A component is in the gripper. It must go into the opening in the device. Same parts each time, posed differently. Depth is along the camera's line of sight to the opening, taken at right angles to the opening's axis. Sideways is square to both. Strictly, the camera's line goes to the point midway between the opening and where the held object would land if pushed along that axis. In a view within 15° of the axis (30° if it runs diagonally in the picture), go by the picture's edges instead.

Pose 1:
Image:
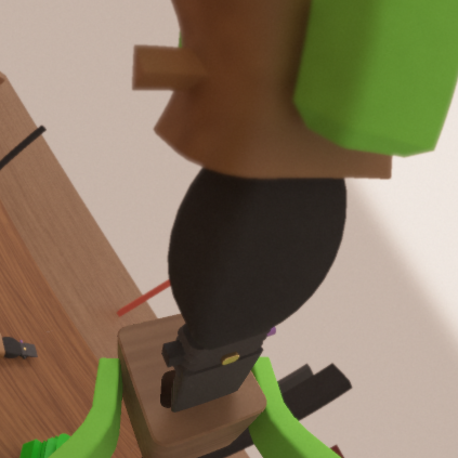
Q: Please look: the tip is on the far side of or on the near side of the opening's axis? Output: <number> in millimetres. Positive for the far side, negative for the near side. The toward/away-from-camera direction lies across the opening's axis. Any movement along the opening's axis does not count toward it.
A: -2
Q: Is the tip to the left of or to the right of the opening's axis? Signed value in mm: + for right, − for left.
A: 2
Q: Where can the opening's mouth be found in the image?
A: (193, 381)

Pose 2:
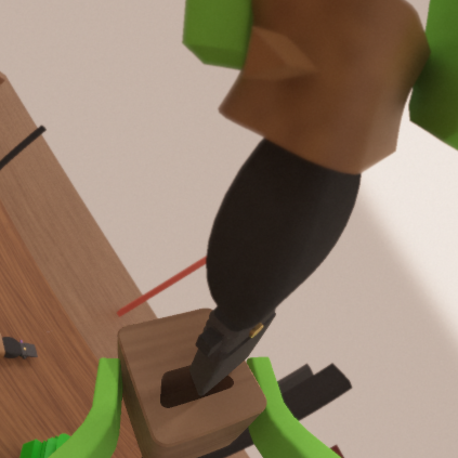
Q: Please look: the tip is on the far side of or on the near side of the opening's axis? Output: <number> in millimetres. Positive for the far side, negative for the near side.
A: 4
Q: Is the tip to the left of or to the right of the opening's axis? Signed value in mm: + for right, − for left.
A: 3
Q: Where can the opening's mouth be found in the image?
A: (193, 381)

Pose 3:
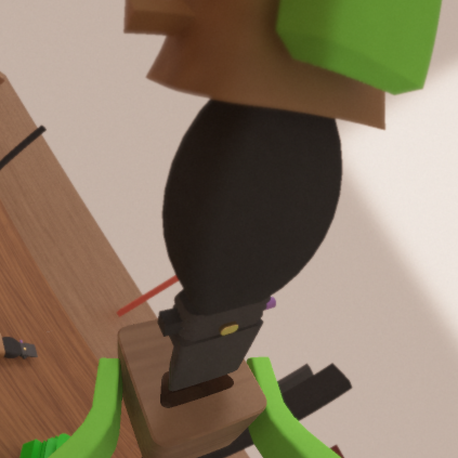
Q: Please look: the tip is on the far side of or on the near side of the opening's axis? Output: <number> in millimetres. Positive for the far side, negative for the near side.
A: 0
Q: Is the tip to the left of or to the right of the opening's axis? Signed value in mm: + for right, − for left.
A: 0
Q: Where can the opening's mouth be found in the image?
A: (193, 381)

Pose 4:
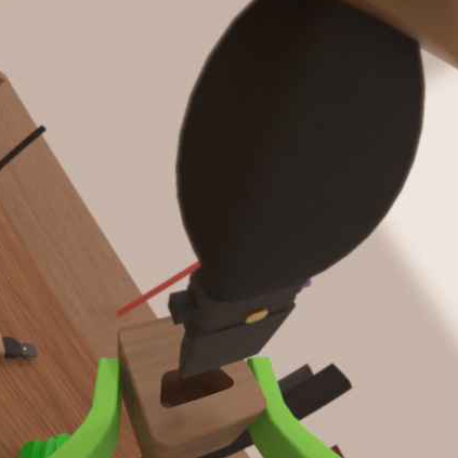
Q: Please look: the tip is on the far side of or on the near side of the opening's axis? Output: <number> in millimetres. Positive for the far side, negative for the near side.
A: -2
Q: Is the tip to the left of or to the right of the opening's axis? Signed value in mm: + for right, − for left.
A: 2
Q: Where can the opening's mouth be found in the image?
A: (193, 381)

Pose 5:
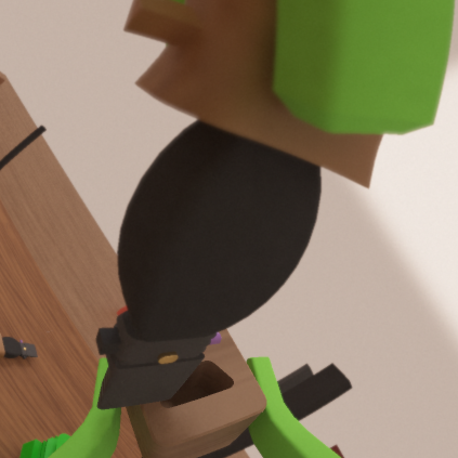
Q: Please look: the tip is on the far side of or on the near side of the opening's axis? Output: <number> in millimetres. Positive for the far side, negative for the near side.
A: -8
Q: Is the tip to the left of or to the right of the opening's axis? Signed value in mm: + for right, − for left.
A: -14
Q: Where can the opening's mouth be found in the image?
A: (193, 381)

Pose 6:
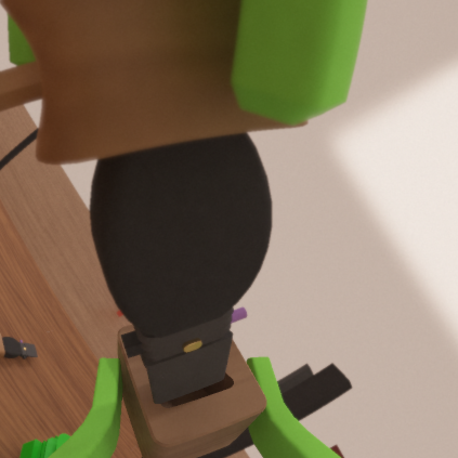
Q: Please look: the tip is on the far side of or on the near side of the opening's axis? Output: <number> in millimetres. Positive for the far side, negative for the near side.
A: -2
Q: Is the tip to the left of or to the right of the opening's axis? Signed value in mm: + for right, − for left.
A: -2
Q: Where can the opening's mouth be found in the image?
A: (193, 381)

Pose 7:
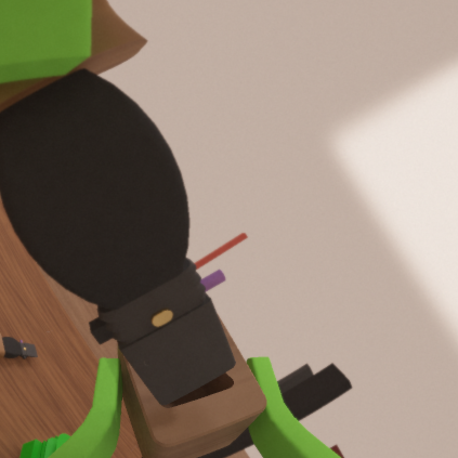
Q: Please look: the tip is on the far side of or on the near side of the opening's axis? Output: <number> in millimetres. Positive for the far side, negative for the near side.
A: -5
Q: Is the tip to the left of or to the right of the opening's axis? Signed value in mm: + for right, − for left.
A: -1
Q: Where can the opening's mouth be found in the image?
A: (193, 381)

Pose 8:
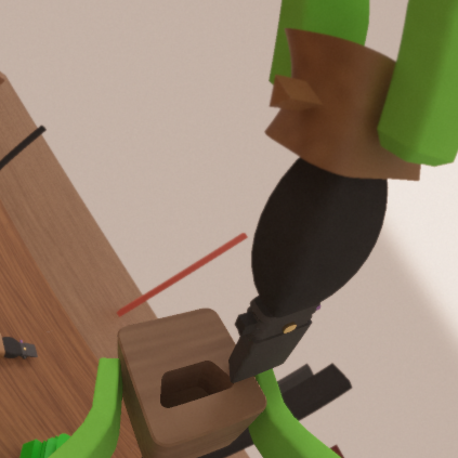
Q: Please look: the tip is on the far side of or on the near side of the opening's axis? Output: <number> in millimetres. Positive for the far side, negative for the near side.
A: 13
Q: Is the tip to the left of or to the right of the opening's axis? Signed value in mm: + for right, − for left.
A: 11
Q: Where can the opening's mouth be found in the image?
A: (193, 381)
